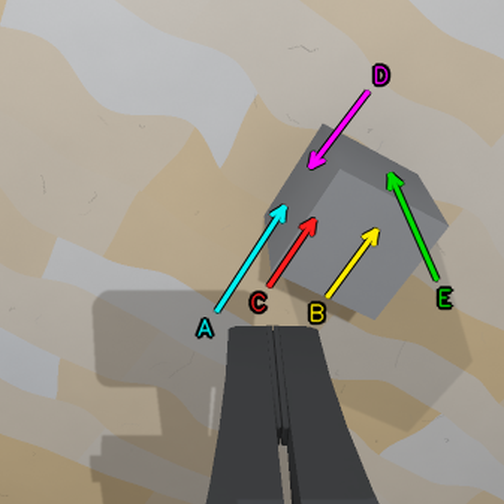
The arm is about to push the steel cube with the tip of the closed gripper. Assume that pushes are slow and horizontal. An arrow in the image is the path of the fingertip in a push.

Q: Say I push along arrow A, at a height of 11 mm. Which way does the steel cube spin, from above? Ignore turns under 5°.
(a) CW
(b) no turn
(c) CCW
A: a
